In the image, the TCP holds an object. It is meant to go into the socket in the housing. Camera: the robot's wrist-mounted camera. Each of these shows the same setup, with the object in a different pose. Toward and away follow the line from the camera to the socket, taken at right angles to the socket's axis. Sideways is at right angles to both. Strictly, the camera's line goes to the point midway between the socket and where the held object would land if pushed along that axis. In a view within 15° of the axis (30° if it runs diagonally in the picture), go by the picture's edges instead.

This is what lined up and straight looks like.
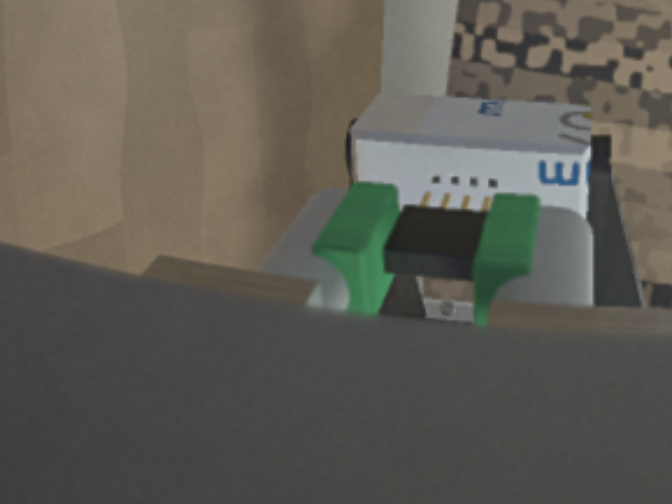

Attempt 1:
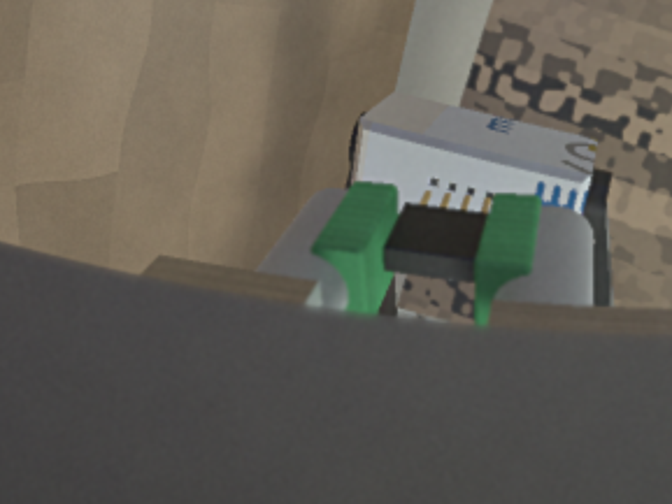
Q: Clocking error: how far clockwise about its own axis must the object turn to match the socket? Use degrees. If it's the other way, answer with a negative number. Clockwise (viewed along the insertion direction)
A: 6.1
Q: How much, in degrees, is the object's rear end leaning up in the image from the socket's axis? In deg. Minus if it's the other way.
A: -4.6
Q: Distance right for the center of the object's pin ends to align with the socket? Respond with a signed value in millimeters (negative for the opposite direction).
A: -1.1
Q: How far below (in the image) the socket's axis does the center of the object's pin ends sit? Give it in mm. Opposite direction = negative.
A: -1.4
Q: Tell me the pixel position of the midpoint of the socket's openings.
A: (460, 189)
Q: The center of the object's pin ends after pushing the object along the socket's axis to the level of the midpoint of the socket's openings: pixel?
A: (466, 182)
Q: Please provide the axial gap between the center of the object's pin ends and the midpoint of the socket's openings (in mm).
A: 7.0 mm

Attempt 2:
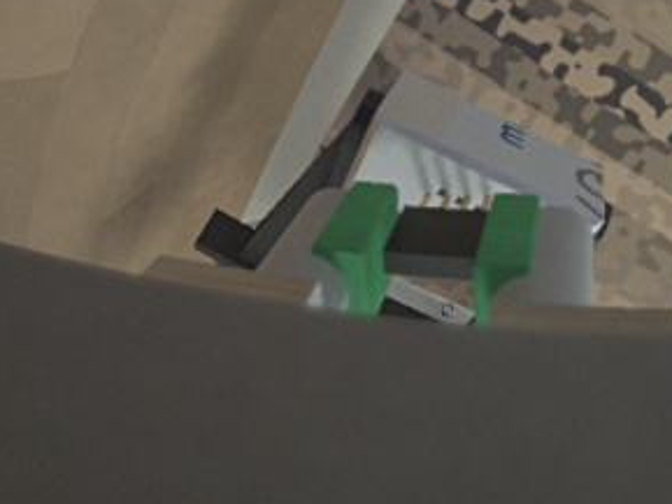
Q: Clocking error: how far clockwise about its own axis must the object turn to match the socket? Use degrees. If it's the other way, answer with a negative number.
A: 26.3
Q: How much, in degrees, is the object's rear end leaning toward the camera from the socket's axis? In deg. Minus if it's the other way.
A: 2.4
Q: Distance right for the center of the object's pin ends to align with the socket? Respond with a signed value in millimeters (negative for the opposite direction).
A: 2.3
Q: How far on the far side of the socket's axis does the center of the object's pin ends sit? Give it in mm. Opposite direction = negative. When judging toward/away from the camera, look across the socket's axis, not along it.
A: -1.2
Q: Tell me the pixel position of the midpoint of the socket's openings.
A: (468, 205)
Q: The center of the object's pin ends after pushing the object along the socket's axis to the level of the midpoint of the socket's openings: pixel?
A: (458, 196)
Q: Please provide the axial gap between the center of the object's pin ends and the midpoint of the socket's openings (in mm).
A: 0.2 mm

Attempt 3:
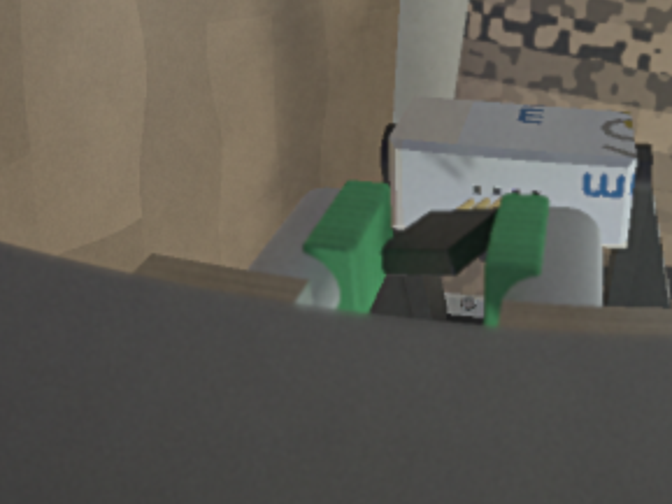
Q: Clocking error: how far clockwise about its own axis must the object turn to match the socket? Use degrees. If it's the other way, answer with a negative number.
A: 22.0
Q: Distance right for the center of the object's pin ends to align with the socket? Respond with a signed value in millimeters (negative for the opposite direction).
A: 1.3
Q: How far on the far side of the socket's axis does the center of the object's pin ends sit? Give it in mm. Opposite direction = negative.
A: -1.0
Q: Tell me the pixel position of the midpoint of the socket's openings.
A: (505, 192)
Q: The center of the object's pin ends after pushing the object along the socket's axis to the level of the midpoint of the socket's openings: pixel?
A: (499, 186)
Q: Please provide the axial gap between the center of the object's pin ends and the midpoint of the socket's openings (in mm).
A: 5.1 mm

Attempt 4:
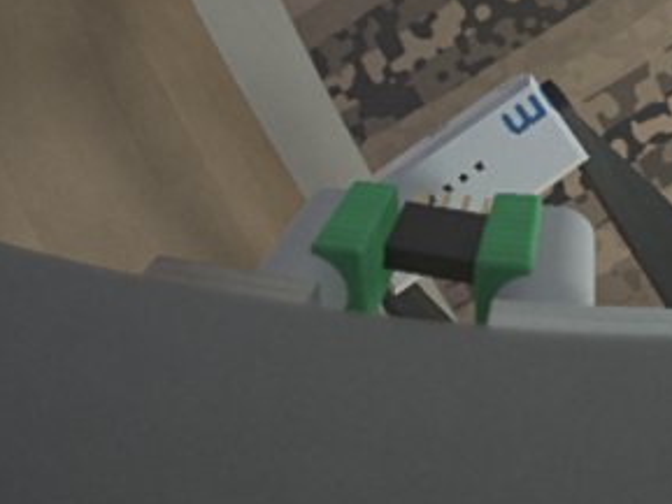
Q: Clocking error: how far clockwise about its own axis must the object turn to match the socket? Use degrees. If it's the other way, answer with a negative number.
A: -41.9
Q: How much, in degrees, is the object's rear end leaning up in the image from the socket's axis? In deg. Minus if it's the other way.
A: -17.4
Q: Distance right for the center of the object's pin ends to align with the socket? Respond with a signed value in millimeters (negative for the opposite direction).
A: -0.3
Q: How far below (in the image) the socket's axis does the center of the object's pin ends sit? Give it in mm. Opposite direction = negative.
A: 1.9
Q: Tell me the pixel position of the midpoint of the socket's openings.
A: (455, 183)
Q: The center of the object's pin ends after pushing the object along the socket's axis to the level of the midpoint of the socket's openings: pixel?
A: (456, 193)
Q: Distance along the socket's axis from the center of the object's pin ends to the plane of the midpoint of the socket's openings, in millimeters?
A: Unclear from nearly end-on: roughly 0 to 11 mm. A side view would help.

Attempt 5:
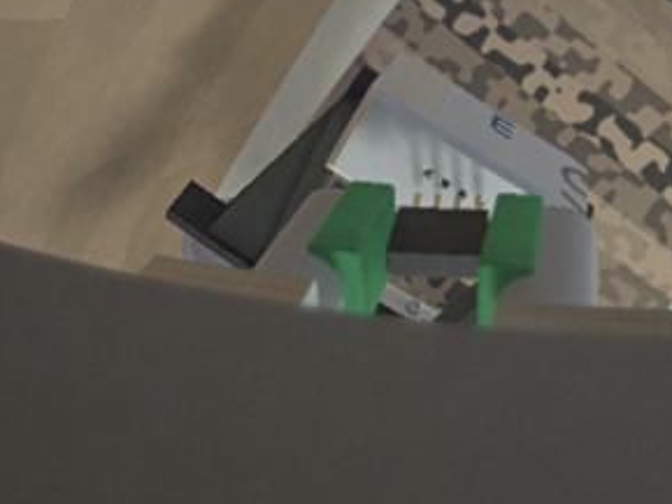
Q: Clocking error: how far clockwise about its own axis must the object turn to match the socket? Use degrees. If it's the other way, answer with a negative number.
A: 30.7
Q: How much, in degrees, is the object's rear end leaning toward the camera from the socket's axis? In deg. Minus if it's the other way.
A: 2.9
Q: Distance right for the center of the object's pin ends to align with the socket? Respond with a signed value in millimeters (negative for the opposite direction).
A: 0.3
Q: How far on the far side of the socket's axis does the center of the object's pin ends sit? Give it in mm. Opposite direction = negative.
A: 1.6
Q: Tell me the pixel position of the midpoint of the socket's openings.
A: (453, 188)
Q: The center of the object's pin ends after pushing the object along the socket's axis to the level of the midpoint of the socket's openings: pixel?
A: (449, 195)
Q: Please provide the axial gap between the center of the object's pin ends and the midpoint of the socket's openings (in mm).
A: 0.7 mm

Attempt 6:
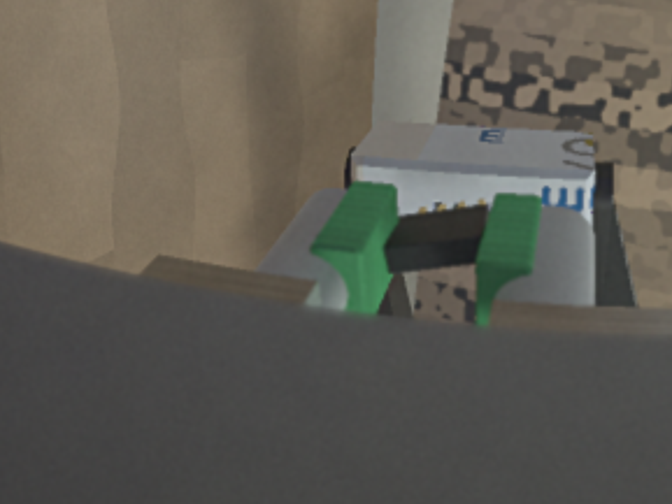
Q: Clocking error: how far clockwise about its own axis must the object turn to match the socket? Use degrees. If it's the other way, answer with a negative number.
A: 11.7
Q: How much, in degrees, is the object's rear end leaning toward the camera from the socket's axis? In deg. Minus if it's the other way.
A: 5.5
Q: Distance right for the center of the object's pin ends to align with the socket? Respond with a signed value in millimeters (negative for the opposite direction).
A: 2.4
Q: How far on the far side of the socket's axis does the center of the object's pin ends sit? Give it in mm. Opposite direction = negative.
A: -1.1
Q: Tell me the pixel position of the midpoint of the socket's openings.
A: (466, 208)
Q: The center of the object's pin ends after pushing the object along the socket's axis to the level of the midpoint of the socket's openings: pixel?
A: (455, 198)
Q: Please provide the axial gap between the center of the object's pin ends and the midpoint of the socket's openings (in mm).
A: 3.1 mm

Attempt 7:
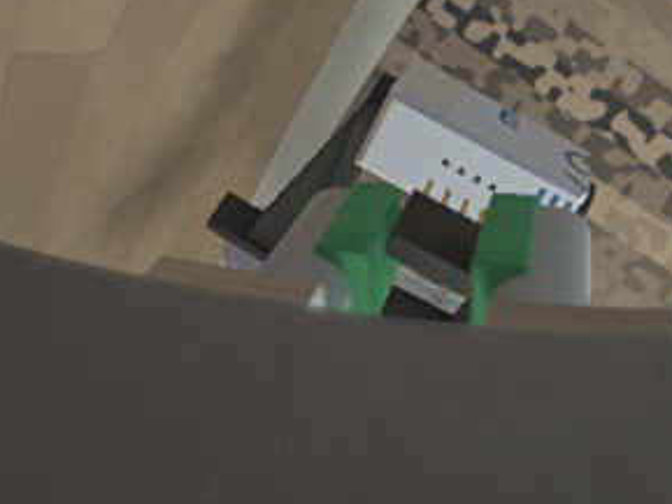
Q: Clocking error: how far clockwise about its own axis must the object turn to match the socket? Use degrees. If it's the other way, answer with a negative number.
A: -0.3
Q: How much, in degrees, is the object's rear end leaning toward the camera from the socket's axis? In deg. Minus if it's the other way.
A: 0.0
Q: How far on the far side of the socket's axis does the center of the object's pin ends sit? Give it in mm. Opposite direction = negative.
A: -4.2
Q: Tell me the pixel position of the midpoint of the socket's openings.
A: (468, 175)
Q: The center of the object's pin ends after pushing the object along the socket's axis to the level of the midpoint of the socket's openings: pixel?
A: (472, 156)
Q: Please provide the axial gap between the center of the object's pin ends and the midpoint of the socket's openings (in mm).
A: 17.9 mm
